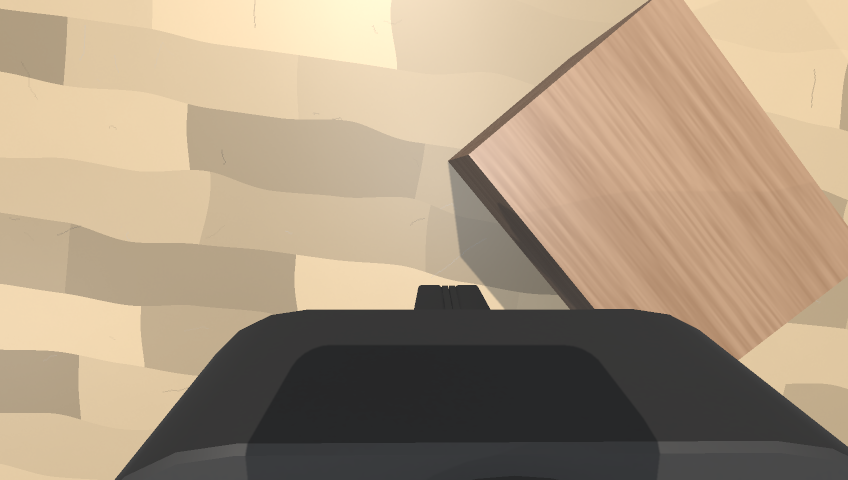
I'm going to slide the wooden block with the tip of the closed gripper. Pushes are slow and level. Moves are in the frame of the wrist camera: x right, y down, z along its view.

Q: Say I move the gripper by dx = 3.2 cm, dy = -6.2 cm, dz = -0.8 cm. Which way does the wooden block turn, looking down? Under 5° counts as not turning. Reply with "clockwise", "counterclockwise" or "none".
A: clockwise
